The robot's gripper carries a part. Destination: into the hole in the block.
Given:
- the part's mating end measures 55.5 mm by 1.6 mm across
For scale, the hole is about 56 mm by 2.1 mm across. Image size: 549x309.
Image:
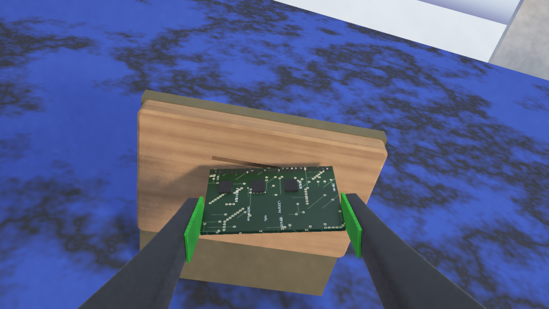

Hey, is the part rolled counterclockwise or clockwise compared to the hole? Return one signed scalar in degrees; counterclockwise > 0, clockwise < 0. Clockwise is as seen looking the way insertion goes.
12

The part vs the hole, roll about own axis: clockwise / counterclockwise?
counterclockwise

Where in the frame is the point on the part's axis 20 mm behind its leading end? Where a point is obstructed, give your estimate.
(272, 198)

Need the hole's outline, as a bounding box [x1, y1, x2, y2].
[212, 156, 326, 178]

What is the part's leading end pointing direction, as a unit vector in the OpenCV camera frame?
[-0.02, -0.60, 0.80]

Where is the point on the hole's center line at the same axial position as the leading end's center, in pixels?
(269, 177)

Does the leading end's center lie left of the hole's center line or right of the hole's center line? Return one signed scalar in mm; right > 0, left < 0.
0.6

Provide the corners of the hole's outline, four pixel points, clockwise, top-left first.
(212, 156), (326, 175), (325, 178), (212, 160)

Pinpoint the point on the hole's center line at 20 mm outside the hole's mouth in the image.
(269, 195)

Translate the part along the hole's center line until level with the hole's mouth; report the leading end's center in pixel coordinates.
(271, 159)

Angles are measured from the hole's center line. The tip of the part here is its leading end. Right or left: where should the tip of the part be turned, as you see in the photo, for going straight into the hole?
right

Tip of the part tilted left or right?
Left

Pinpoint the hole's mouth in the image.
(270, 167)

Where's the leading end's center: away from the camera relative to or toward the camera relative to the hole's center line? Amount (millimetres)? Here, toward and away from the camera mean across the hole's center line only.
4.9 mm toward

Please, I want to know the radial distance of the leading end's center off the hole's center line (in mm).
4.9
